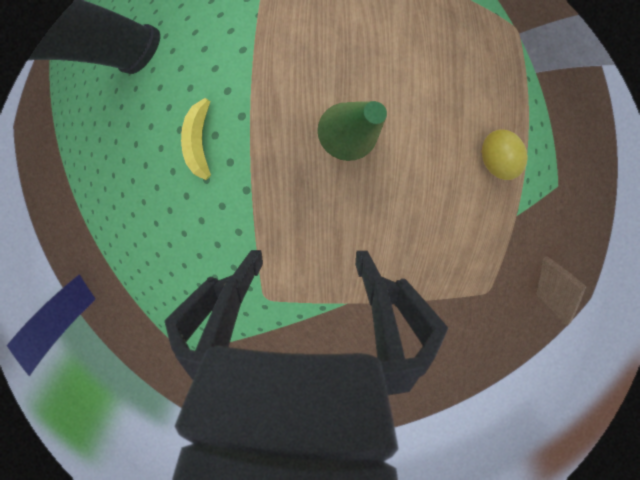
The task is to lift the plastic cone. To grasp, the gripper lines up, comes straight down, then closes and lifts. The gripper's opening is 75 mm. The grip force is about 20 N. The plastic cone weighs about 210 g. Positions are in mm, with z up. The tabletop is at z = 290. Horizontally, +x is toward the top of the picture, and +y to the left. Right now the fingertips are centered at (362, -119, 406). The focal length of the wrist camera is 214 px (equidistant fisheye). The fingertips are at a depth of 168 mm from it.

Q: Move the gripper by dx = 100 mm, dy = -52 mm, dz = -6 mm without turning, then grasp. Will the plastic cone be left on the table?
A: No

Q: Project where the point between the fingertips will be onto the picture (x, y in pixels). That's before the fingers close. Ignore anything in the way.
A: (380, 127)
